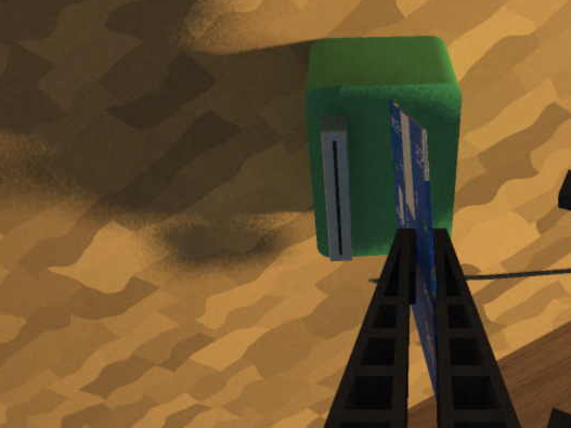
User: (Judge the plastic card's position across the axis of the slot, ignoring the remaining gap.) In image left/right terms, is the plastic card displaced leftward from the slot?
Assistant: No

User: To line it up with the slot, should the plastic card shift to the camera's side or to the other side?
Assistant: the other side

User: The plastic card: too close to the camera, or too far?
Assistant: Too close

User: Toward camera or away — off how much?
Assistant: 20.5 mm toward the camera.

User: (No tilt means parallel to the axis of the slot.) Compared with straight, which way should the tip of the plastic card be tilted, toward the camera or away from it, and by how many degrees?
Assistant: Toward the camera, 29°

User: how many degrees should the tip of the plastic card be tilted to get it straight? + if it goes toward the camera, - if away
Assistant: +29°

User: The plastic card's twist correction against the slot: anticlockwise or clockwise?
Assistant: The twist correction is clockwise.

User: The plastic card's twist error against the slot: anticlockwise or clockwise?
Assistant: The twist error is anticlockwise.

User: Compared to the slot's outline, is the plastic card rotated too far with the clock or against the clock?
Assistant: against
